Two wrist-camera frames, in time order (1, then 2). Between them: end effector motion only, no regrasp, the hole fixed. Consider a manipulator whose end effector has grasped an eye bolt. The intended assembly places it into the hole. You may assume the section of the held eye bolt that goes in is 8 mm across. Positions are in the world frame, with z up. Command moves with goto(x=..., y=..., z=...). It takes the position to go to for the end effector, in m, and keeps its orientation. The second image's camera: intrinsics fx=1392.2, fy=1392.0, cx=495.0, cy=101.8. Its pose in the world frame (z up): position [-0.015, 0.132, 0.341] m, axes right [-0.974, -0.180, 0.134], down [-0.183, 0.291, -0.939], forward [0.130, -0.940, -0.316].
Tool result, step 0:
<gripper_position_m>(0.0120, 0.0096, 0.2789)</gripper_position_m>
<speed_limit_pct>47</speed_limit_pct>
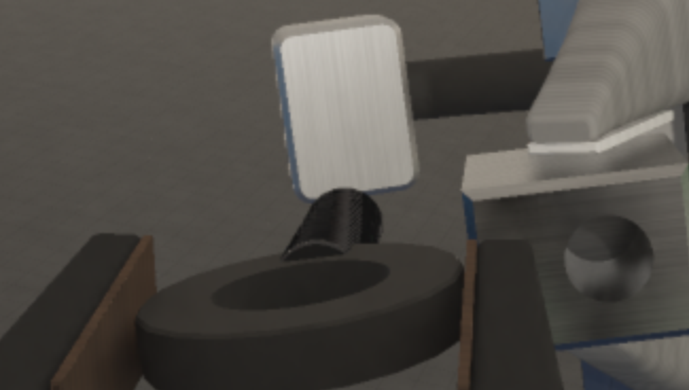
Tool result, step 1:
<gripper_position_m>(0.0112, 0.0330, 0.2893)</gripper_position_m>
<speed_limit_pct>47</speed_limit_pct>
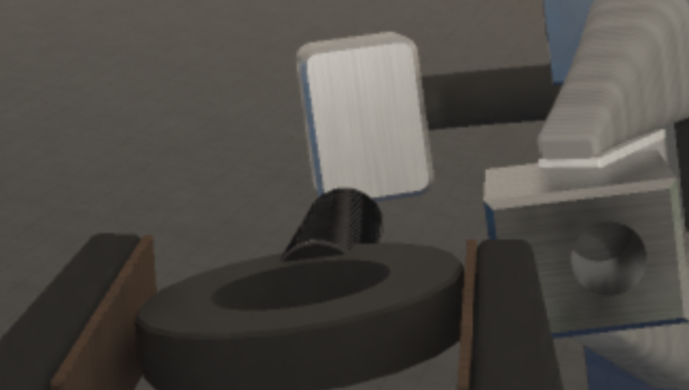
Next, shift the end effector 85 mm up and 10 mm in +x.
goto(x=0.0212, y=0.0330, z=0.3743)
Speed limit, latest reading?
47%
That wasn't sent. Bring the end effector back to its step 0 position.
goto(x=0.0120, y=0.0096, z=0.2789)
